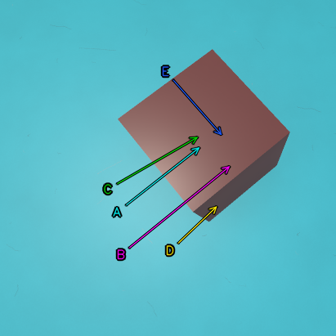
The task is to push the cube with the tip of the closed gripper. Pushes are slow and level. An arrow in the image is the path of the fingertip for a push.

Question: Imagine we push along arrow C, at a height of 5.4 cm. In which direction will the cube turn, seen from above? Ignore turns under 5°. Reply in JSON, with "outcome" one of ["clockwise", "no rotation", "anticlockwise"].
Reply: {"outcome": "no rotation"}
